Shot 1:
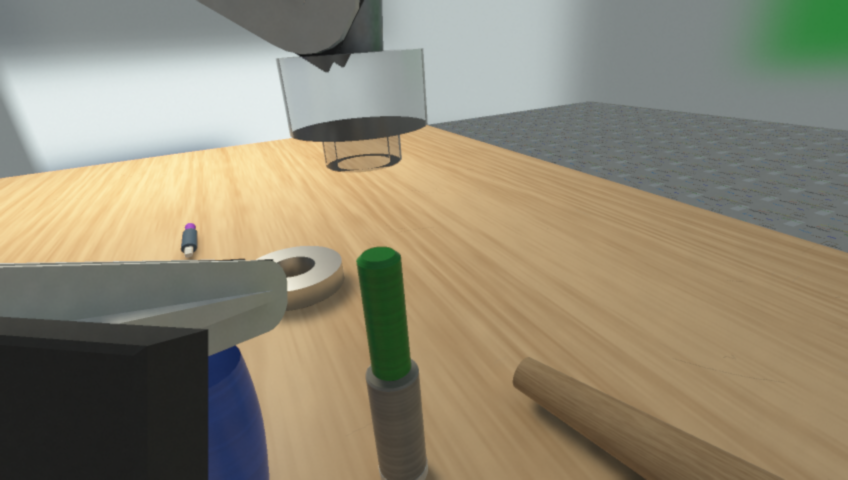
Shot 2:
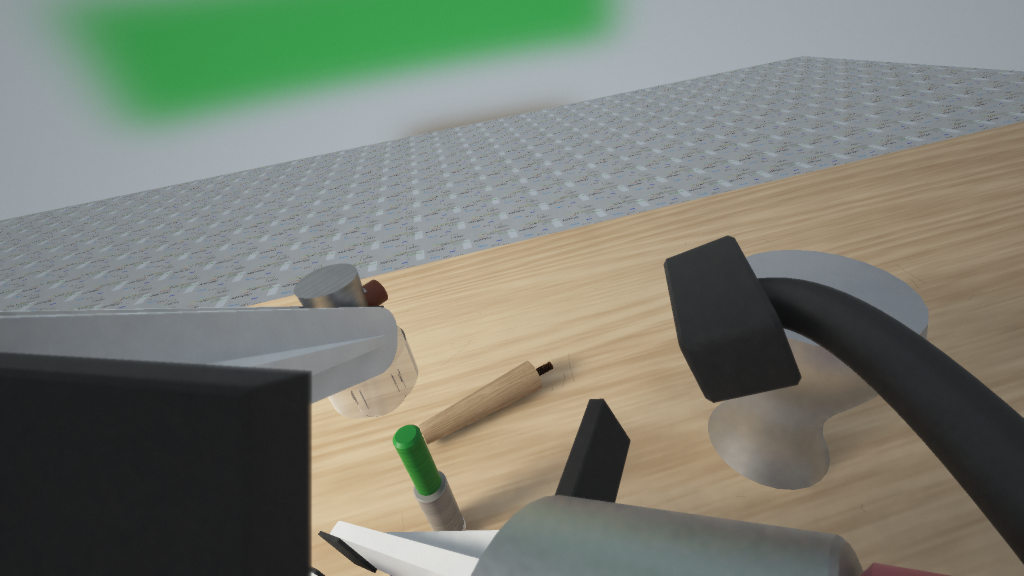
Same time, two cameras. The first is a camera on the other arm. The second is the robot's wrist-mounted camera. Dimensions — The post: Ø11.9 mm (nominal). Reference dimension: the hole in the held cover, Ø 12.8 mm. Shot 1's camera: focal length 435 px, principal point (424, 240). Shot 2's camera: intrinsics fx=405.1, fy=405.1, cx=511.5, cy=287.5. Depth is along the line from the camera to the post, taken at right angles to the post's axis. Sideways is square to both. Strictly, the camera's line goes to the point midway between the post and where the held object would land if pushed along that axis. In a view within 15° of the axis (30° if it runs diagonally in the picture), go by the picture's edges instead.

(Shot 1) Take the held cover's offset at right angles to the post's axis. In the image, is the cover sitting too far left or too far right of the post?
Left
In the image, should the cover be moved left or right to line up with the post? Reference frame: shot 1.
Right
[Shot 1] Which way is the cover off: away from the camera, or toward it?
away
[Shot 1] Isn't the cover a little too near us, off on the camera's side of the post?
No
